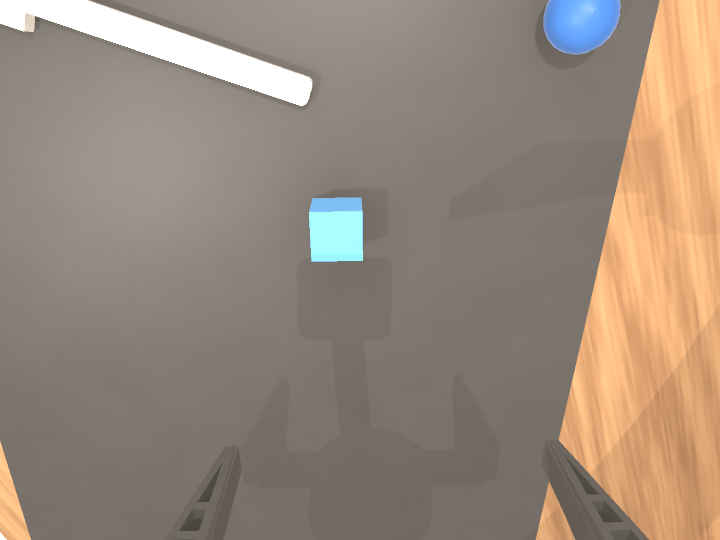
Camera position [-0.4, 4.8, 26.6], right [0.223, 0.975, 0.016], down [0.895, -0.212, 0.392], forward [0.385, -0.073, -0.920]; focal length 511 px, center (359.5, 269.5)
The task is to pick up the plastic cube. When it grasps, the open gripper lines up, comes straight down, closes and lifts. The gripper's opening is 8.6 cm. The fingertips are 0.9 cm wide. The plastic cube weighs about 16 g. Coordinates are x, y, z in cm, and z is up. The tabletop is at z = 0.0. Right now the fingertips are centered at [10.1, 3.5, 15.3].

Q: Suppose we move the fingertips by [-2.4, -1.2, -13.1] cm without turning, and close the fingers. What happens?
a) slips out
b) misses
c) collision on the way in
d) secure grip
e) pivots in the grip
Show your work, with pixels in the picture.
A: Open fingertips: [253, 235] and [424, 233]
Their height above the table: 2.2 cm
Way in: clear.
The fingers overlap it by 0.4 cm from their tips.
Width at the pads: 2.5 cm
Once gripped, the pads press on it head-on.
Weight: about 16 g
Center of mass: [337, 228], 0.0 cm horizontally from the middle of where it's gripped
The pads can hold that.
Answer: d
